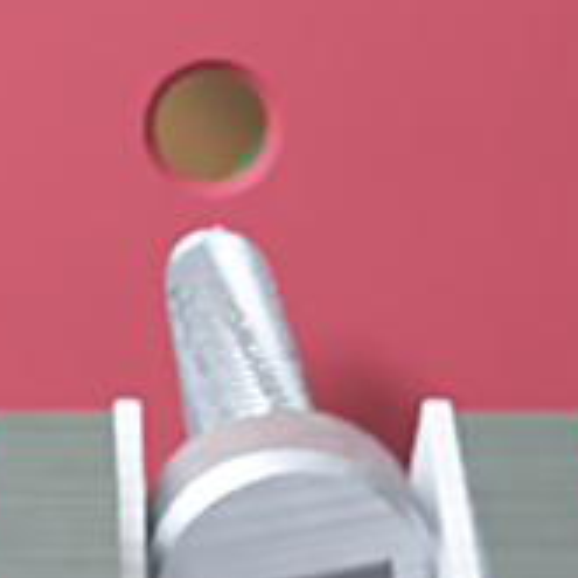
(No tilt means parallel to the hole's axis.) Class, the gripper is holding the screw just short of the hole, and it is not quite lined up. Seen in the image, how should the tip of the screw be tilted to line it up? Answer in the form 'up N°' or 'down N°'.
down 5°
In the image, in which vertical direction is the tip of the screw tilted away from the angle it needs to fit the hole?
Up
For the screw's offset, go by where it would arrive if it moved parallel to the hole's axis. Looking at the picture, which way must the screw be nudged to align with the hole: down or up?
Up
